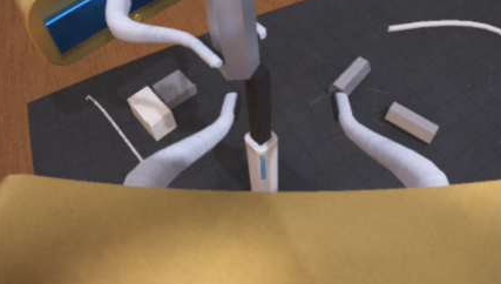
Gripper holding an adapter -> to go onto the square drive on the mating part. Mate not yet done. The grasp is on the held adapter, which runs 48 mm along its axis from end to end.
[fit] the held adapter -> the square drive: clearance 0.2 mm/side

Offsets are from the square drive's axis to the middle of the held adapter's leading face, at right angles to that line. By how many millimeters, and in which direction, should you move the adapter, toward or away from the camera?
1.3 mm toward the camera
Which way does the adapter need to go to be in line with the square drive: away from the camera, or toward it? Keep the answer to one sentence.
It needs to go toward the camera.
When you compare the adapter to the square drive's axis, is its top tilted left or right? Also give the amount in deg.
1 degree left
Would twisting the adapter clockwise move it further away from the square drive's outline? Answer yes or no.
Yes
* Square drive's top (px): (256, 69)
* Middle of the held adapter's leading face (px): (238, 65)
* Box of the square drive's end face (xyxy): [242, 59, 270, 80]
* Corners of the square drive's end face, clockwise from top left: (242, 69), (257, 59), (270, 69), (255, 80)
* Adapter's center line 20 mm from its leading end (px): (233, 35)
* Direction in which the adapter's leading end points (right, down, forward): [0.00, 0.66, 0.75]
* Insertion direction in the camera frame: [-0.02, 0.67, 0.74]
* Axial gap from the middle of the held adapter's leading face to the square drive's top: 2.3 mm
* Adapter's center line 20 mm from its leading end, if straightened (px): (234, 34)
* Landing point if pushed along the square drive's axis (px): (238, 69)
